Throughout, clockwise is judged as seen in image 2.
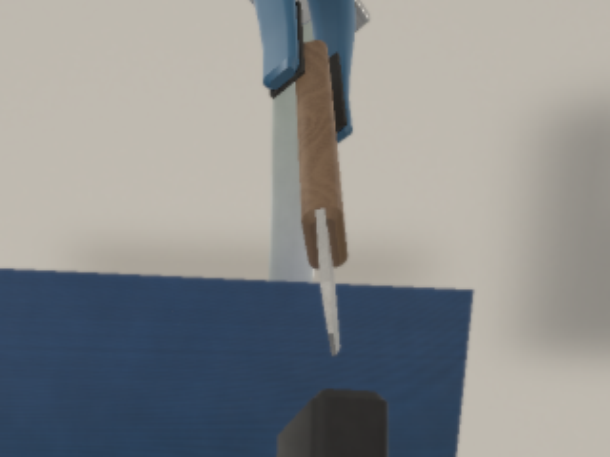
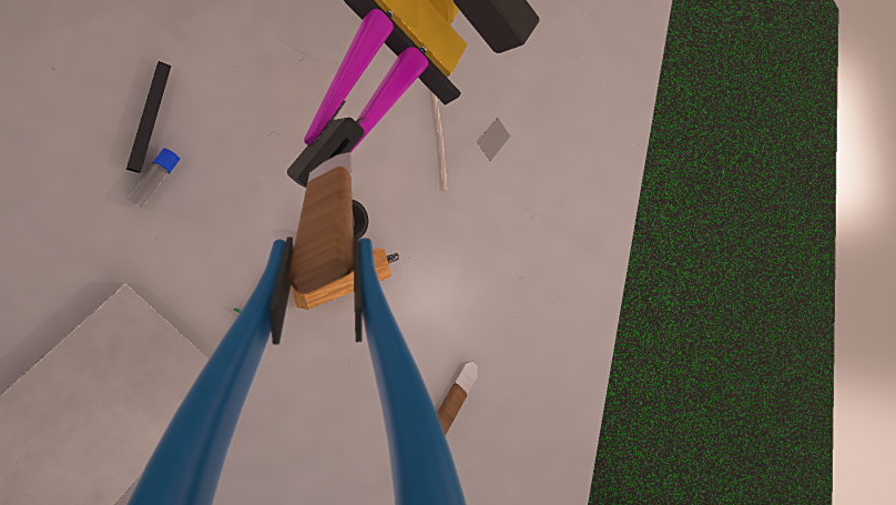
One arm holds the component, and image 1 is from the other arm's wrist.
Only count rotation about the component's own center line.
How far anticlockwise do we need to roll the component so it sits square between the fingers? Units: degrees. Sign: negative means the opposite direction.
-28

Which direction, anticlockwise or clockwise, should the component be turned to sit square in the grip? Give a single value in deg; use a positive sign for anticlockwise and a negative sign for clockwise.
-28
